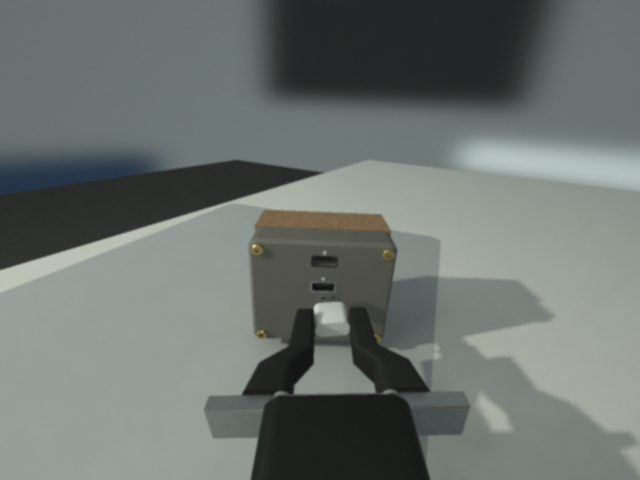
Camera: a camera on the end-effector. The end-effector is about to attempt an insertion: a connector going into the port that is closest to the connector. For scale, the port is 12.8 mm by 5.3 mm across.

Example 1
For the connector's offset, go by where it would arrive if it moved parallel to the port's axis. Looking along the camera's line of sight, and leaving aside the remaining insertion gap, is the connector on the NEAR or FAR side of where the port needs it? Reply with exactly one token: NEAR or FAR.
FAR

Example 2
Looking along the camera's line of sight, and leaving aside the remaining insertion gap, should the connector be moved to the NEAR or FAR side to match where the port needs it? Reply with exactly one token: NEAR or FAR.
NEAR

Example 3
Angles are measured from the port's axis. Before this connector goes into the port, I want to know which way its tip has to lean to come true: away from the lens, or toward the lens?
Toward the lens

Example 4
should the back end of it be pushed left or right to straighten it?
left

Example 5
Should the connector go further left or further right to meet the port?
left

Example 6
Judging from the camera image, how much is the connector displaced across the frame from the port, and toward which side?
2.5 mm toward the right
